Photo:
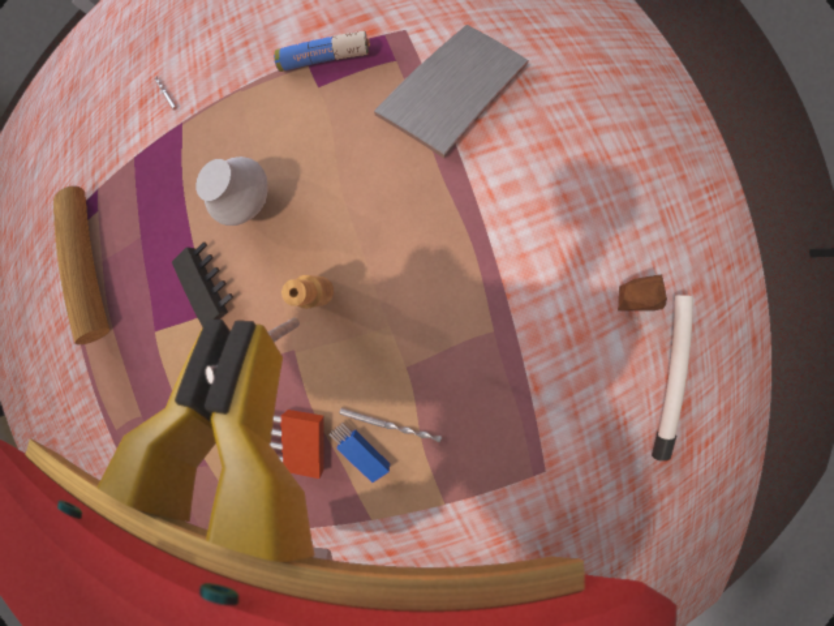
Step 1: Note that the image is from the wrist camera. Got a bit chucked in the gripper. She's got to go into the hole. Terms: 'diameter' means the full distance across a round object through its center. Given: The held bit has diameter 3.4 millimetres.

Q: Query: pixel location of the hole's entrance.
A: (293, 292)
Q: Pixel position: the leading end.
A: (295, 322)
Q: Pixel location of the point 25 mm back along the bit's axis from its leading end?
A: (263, 341)
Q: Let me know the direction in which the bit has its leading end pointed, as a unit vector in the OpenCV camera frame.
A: [-0.02, -0.17, 0.99]
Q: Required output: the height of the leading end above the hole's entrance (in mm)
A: 10.5
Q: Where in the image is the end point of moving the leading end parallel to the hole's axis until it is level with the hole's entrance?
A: (305, 319)
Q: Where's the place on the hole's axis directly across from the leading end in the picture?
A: (282, 293)
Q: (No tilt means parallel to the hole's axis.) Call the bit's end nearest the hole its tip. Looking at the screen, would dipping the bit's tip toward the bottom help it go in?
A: Yes
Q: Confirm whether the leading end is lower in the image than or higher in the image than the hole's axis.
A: lower
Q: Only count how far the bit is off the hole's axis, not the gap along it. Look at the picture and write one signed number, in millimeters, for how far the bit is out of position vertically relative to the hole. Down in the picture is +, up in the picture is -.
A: +10.3 mm
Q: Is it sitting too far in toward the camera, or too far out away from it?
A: Too far in toward the camera
